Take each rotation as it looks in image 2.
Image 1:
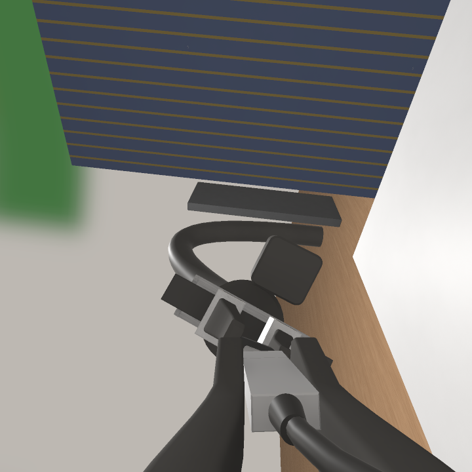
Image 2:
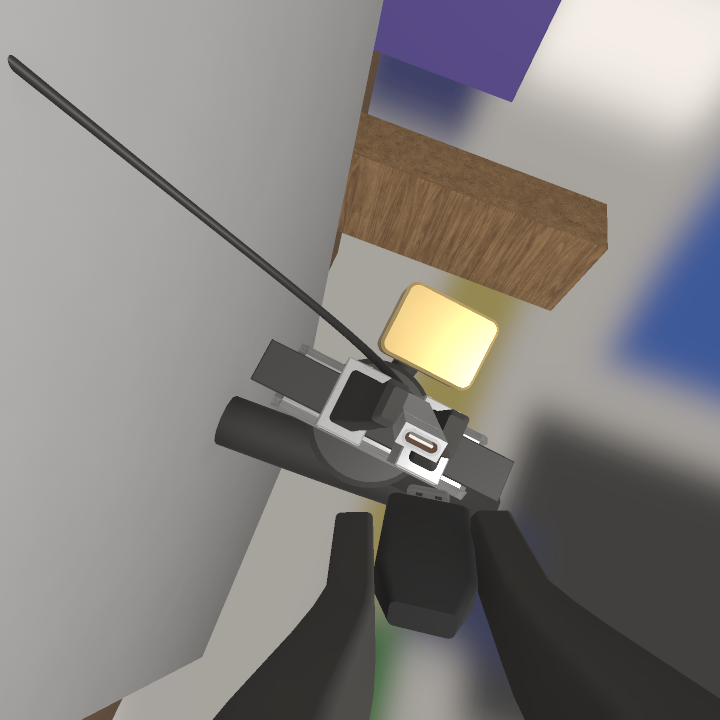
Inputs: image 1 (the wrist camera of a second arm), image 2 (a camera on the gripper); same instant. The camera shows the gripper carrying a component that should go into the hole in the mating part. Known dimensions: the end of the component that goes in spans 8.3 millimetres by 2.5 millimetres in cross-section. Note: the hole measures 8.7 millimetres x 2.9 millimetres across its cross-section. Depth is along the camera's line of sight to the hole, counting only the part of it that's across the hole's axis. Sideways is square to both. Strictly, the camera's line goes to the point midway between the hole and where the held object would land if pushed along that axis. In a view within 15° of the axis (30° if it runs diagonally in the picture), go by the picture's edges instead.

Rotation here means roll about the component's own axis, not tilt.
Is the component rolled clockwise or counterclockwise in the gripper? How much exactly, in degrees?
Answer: clockwise, 8.3°

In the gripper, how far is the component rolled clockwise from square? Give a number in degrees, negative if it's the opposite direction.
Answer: 8.3
